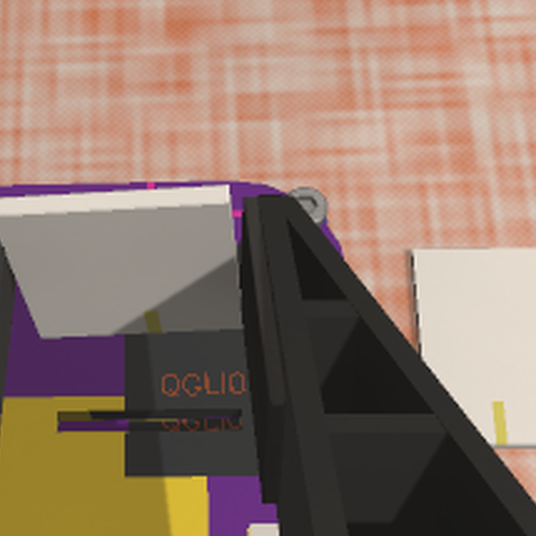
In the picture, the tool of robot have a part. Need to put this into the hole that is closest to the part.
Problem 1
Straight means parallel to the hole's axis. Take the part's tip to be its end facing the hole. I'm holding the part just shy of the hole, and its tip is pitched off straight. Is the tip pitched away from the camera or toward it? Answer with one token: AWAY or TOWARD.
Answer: AWAY

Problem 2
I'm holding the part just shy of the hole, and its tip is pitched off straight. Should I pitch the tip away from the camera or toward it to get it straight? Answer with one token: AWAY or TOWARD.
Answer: TOWARD

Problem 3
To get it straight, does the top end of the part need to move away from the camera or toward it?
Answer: Away

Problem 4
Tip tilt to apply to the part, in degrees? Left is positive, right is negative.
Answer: +4°

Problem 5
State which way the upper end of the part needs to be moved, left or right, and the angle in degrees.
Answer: Right, 4 degrees
